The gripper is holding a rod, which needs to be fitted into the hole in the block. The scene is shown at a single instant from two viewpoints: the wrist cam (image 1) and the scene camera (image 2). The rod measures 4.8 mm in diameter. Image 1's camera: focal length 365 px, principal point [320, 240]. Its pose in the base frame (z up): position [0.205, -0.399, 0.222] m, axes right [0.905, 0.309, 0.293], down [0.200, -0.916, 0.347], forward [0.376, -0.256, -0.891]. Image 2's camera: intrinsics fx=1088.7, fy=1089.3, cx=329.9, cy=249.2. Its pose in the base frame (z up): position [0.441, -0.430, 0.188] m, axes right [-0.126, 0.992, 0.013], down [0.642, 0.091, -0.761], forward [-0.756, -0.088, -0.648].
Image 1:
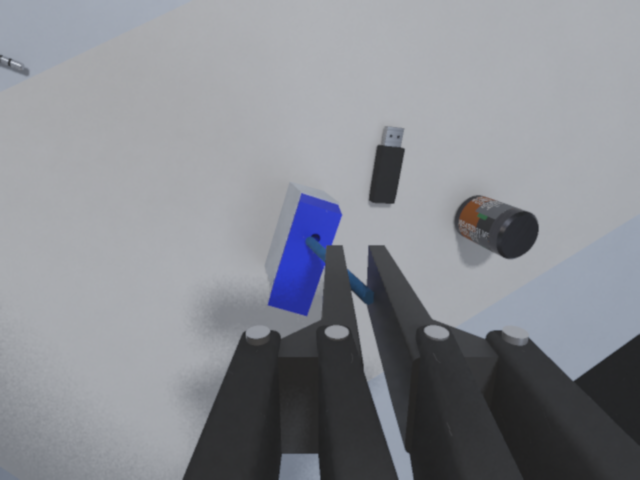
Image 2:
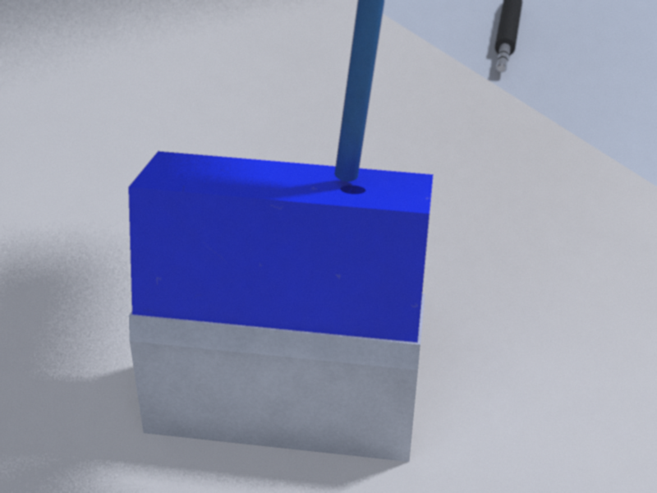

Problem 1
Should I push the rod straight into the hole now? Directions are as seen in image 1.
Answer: Not yet. Swing the rod's back end 16 deg to the left, pivoting on its tip. Move the rod 3 mm to the right and 1 mm toward the viewer. Then slide it straight in.
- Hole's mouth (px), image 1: [315, 238]
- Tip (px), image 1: [309, 241]
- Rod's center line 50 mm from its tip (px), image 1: [346, 276]
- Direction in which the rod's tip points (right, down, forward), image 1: [-0.30, -0.26, 0.92]
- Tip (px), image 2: [346, 174]
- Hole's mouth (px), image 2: [353, 189]
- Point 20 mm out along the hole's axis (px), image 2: [358, 90]
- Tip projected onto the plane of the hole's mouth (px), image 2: [345, 184]
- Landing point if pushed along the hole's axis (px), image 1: [309, 239]

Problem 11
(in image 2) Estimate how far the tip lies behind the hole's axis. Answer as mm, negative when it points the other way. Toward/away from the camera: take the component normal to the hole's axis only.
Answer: 3

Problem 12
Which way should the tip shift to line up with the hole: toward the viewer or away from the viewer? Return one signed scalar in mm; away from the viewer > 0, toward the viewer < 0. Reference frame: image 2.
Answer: -3
